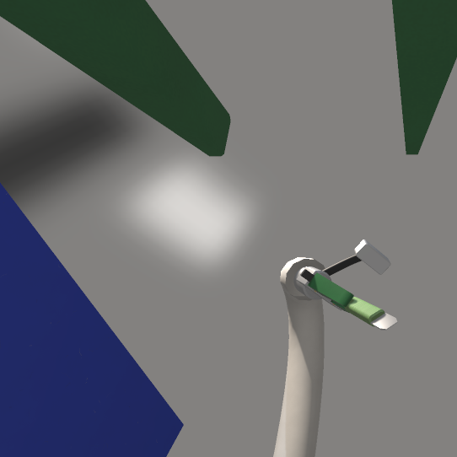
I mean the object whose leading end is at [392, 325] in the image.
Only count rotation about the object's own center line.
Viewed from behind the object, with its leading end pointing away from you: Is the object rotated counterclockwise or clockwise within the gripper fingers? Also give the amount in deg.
counterclockwise, 26.6°

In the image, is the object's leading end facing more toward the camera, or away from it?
toward
